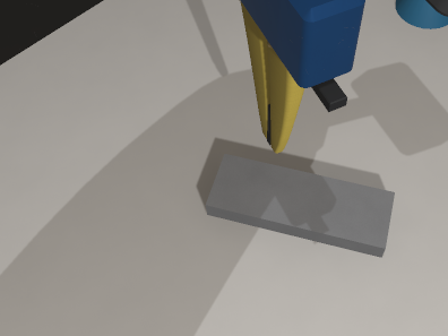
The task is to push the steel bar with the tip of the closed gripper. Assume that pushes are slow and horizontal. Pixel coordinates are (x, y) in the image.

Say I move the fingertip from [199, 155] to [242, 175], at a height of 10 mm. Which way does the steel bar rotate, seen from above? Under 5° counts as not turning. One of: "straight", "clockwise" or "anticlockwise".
straight
